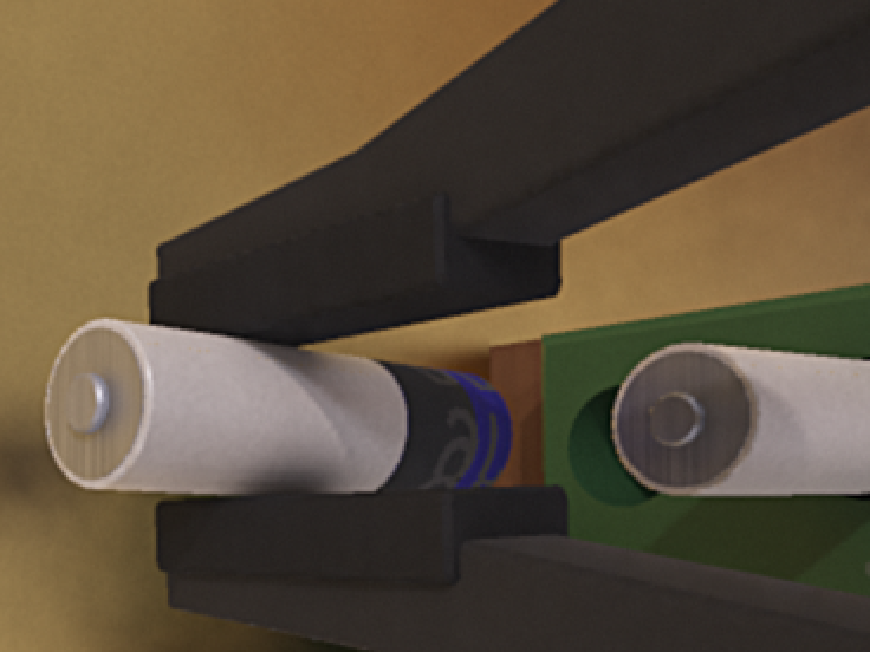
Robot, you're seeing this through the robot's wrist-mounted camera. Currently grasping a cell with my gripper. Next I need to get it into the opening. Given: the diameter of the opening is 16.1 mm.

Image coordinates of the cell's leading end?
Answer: [454, 439]
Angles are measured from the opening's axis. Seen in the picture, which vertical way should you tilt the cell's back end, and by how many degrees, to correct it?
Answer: Down, 2°
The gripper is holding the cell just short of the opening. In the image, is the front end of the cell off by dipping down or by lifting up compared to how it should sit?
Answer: down
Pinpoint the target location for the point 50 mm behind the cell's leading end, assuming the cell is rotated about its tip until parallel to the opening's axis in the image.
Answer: [68, 428]
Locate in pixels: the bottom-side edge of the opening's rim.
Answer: [618, 506]
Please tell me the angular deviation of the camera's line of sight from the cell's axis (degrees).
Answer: 36°
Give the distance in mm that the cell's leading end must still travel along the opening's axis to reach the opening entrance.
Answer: 42.1 mm
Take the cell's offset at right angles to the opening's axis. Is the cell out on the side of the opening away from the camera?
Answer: No
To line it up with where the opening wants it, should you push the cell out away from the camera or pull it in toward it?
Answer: Push out
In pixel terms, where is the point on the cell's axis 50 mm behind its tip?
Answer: [92, 403]
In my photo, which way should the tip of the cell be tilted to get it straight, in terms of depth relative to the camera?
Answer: Toward the camera
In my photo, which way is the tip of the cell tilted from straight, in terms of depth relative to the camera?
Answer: Away from the camera
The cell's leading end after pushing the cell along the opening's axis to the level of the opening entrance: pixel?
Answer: [679, 445]
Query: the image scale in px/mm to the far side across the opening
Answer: 7.1
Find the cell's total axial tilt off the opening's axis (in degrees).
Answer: 5°
